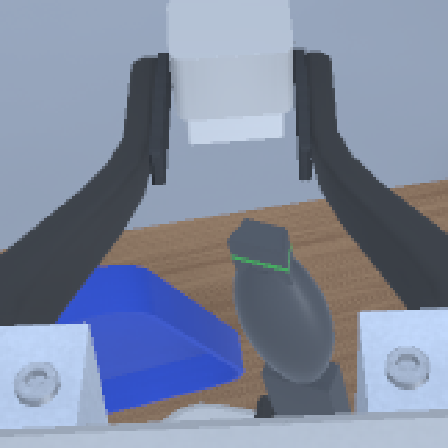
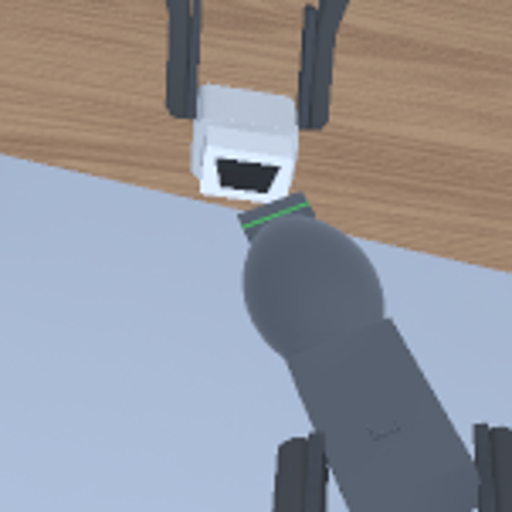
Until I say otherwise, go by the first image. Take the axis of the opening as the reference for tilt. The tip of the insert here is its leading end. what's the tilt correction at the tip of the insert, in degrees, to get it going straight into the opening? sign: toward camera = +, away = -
+6°
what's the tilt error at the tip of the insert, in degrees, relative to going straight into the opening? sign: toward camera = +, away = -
-6°
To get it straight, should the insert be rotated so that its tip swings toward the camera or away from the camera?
Toward the camera
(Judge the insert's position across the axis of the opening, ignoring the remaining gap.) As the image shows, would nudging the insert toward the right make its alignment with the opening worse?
Yes
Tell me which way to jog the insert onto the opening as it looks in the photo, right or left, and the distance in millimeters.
Left, 3.5 millimeters
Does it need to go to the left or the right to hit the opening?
left
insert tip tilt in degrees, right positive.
-9
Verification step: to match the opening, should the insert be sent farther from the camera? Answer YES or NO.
YES
